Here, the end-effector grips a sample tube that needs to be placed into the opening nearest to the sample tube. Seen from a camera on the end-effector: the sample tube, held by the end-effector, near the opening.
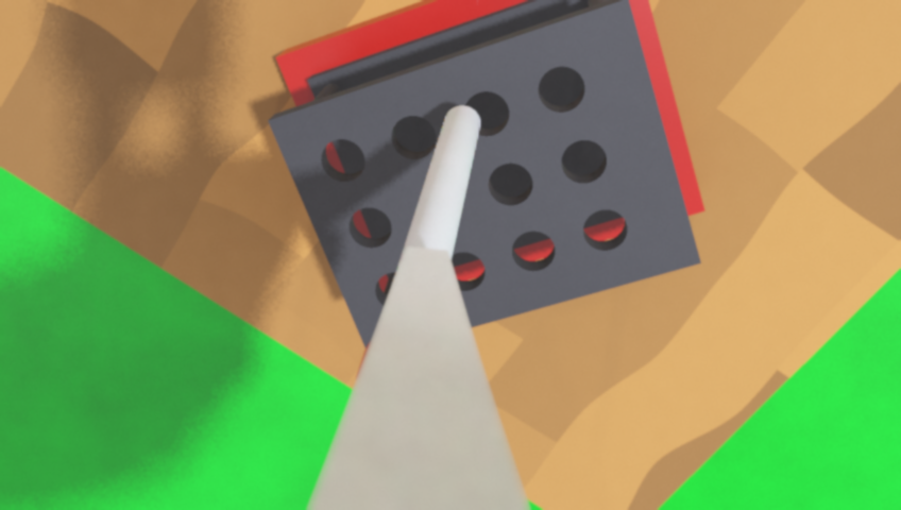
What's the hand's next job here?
Swing the sample tube's back end 5 degrees up in the image, pivoting on its tip. Move the sample tube 4.9 mm right and 1.1 mm down in the image. Then push it straight in.
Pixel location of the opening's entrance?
(486,114)
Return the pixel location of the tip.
(462,121)
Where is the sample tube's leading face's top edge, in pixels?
(462,106)
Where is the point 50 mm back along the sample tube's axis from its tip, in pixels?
(436,218)
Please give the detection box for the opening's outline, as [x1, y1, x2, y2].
[463, 91, 509, 136]
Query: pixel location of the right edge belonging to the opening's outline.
(509,114)
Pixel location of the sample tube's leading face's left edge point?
(446,121)
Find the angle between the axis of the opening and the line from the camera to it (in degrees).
15 degrees
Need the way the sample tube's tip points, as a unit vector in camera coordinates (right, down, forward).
[0.10, -0.47, 0.88]
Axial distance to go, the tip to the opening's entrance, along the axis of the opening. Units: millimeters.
Hard to tell when looking along the axis: probably 7 to 30 mm. A side view would help.
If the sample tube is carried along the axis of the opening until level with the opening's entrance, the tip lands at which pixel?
(465,109)
